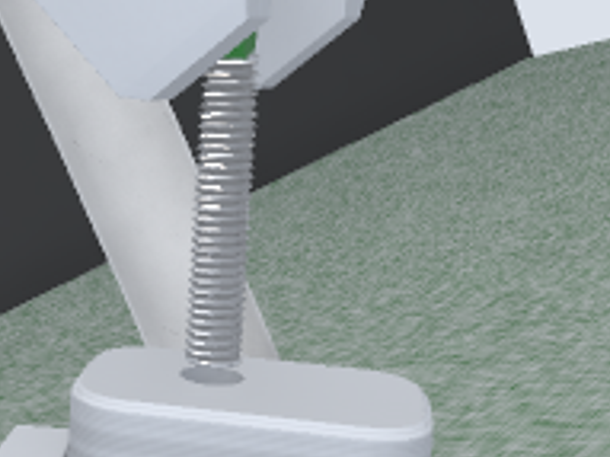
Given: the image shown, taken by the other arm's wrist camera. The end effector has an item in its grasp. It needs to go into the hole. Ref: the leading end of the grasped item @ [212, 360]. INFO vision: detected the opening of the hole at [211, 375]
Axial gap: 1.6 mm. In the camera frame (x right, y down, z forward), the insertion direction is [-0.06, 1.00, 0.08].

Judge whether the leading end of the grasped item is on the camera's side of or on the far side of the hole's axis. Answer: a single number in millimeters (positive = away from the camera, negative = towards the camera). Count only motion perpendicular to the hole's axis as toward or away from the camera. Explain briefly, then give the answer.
Tip at [212, 360], hole at [211, 375]
Gap along the axis ≈ 1.6 mm
Pushed straight in, it lands at [211, 375]
Its miss has a component of 0.0 px away from the camera
Scale that way ≈ 2.83 px/mm
Offset = 0.0 / 2.83 = 0.0 mm
So: 0.0
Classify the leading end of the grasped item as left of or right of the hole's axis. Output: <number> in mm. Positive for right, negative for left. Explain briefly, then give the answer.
Tip at [212, 360], hole at [211, 375]
Gap along the axis ≈ 1.6 mm
Pushed straight in, it lands at [211, 375]
Its miss has a component of 0.0 px right
Scale that way ≈ 9.79 px/mm
Offset = 0.0 / 9.79 = 0.0 mm
So: 0.0
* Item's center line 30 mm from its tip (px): [231, 68]
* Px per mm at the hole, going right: 9.8
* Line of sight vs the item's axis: 74 degrees
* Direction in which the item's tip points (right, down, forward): [-0.06, 1.00, 0.08]
